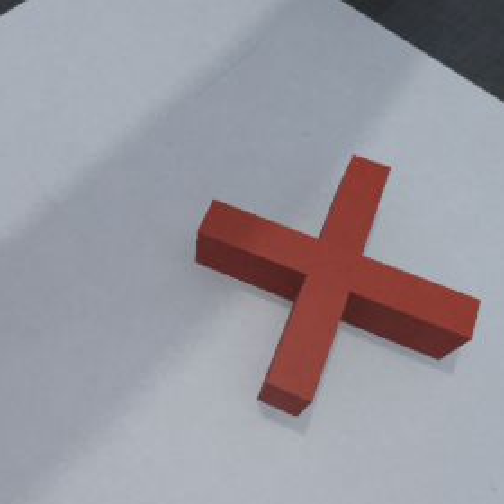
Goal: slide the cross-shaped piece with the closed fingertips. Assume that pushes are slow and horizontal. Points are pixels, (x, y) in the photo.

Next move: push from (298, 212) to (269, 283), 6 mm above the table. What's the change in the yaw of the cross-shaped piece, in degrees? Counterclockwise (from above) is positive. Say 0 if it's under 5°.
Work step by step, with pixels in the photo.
In the photo, it goes mostly down.
The center of mass is at (326, 279). Projected to the push's height, it's at (320, 288).
The push's line passes left of the center of mass.
Pushing down, left of the center of mass, turns it counterclockwise.
Answer: 20
